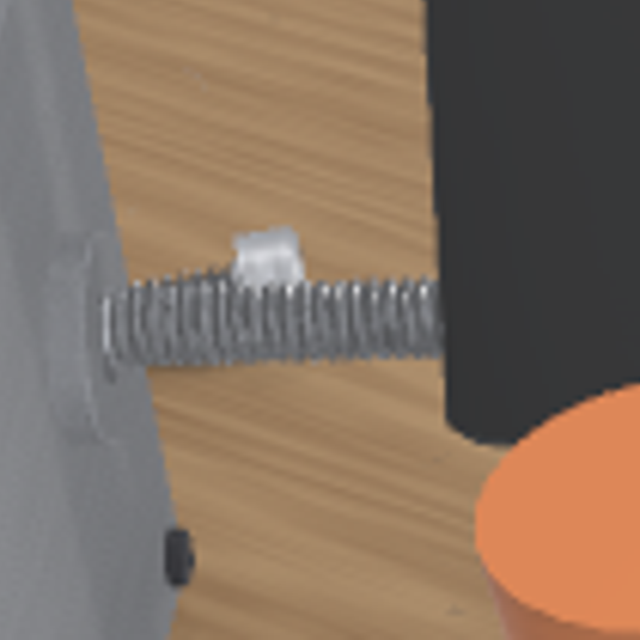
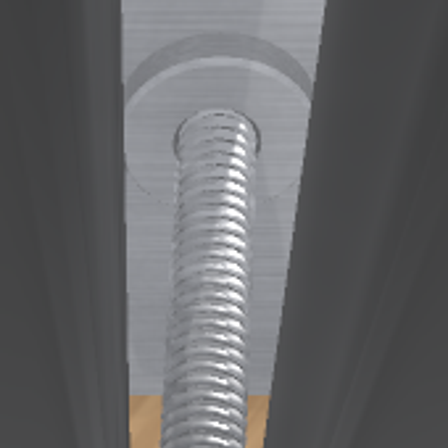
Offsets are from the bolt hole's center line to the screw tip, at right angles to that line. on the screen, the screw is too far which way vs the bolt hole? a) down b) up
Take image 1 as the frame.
b

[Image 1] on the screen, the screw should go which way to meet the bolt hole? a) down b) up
a

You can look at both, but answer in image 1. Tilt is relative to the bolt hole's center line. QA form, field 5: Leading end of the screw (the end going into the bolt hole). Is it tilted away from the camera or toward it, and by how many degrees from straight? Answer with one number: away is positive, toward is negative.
2°

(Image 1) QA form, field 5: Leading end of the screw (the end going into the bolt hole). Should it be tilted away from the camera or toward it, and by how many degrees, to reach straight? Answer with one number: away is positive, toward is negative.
-2°
